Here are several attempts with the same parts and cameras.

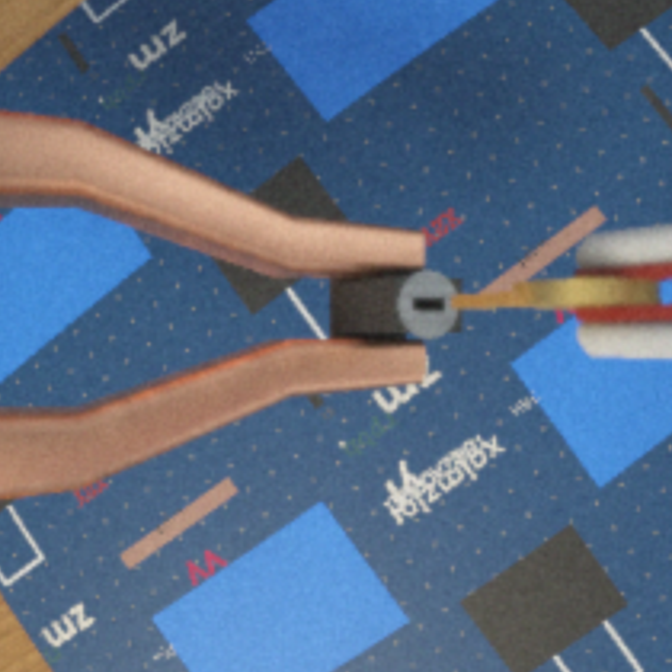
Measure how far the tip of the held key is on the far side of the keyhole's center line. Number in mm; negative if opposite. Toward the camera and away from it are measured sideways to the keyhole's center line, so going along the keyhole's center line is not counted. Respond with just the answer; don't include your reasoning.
0.0

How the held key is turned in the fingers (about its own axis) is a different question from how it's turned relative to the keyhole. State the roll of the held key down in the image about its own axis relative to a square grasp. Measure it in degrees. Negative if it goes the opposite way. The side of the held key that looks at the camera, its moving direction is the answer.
0
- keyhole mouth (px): (428, 304)
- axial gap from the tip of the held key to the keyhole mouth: 11.2 mm

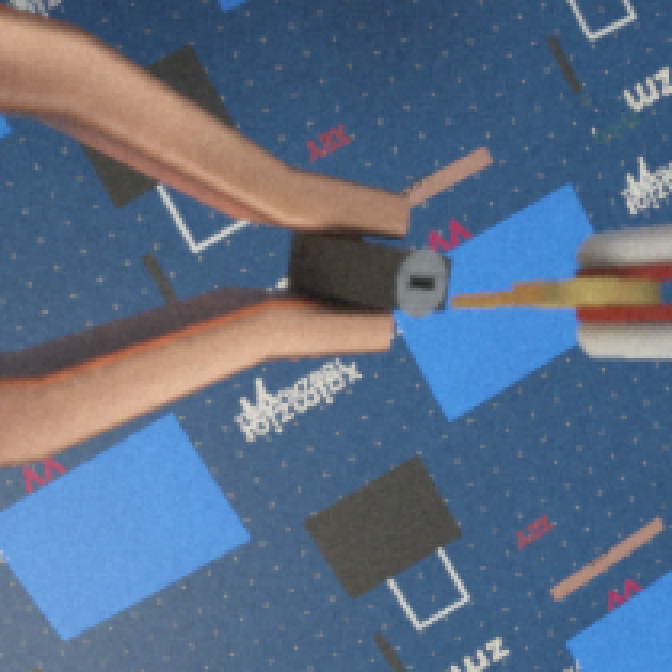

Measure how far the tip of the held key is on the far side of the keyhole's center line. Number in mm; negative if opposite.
1.8
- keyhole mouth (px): (421, 283)
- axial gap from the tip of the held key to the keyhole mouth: 8.0 mm

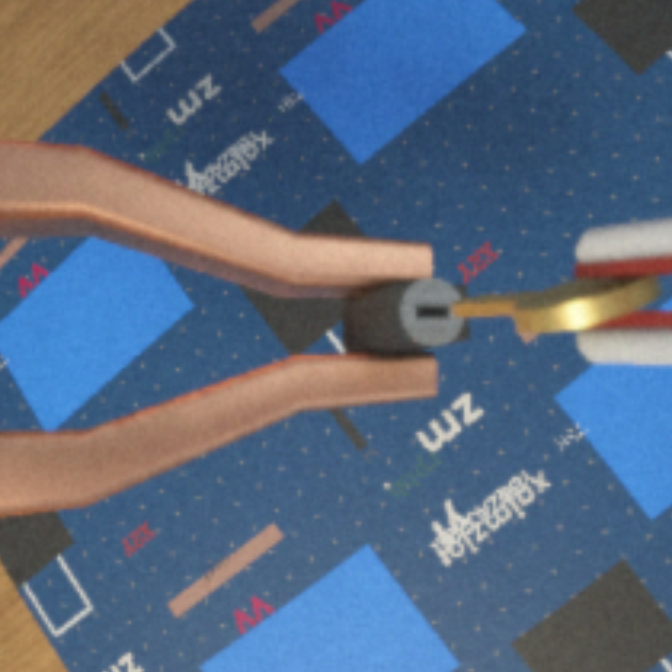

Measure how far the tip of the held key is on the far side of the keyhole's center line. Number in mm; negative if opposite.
1.4

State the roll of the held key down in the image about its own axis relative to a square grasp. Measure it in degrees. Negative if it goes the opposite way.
18
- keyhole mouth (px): (432, 311)
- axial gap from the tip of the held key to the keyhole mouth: 8.6 mm

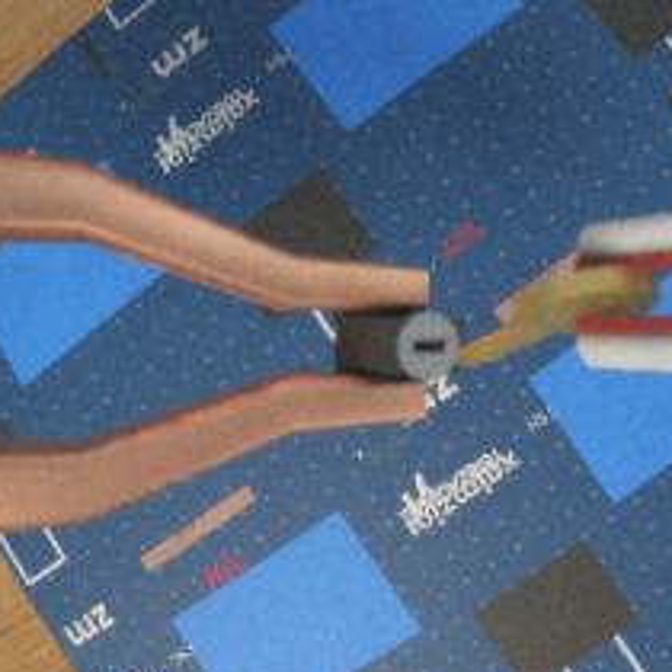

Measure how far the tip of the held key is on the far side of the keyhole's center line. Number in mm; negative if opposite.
1.5

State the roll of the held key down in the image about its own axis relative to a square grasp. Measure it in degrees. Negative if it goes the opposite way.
0
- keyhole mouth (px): (428, 346)
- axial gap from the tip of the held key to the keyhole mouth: 12.3 mm

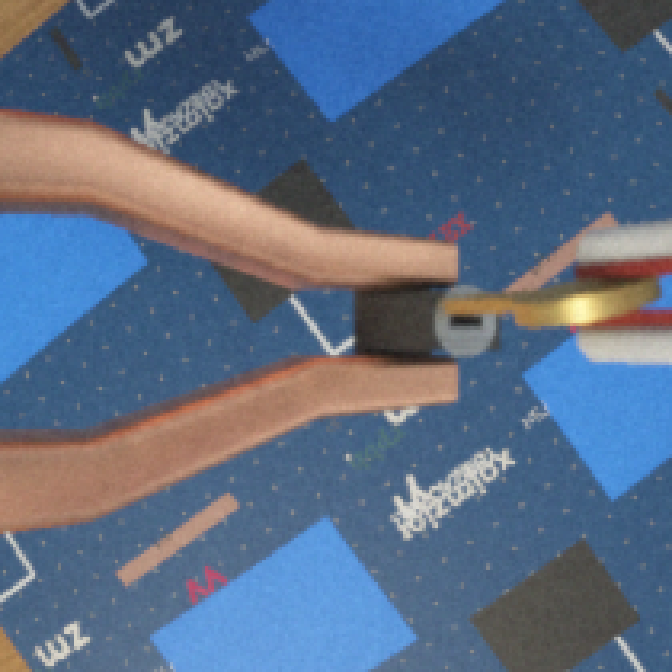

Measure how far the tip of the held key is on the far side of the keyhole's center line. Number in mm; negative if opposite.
-3.2

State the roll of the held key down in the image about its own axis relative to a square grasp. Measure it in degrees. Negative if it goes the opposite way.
15
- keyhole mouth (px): (465, 321)
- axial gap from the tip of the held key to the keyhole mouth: 0.2 mm

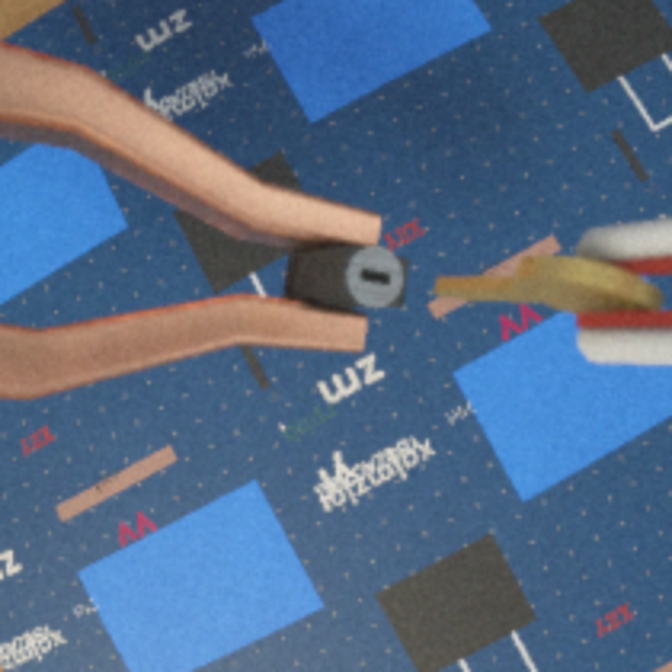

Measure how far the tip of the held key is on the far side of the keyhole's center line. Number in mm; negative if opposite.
-2.4

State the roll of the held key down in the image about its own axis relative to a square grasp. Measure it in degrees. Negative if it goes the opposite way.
-17
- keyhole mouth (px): (375, 276)
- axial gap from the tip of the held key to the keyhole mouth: 28.4 mm

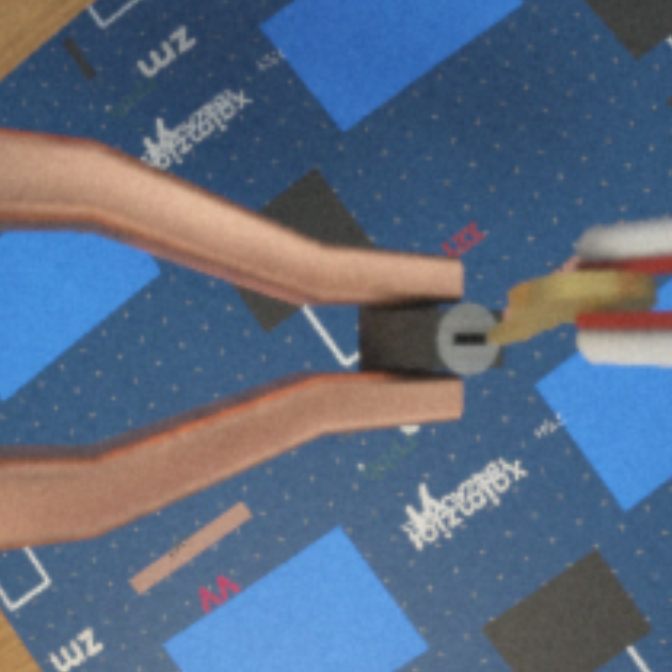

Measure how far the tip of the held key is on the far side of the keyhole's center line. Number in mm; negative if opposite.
6.0

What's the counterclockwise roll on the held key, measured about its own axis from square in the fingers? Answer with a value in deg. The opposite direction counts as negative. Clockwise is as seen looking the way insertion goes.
0
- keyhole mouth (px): (469, 339)
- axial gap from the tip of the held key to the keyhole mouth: 0.5 mm

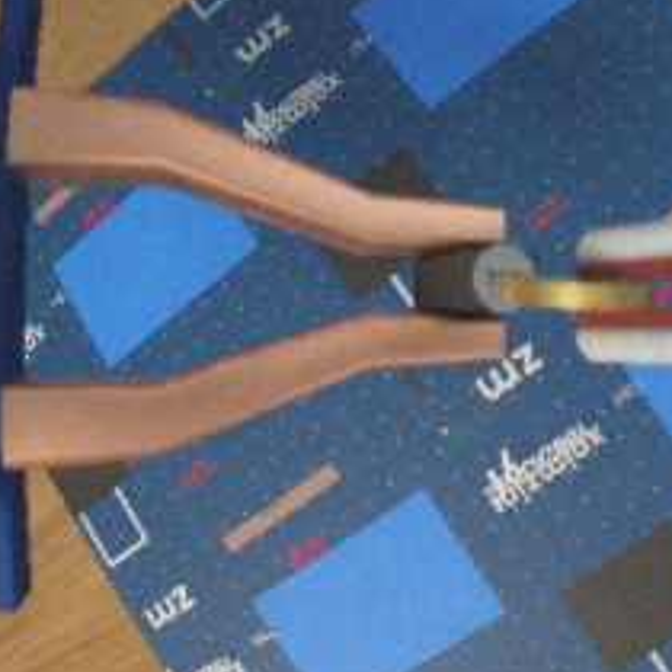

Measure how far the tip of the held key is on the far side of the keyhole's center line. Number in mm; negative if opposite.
-2.4

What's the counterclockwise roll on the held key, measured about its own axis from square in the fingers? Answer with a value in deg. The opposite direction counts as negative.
0
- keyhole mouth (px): (504, 278)
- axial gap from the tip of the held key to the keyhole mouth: 5.2 mm
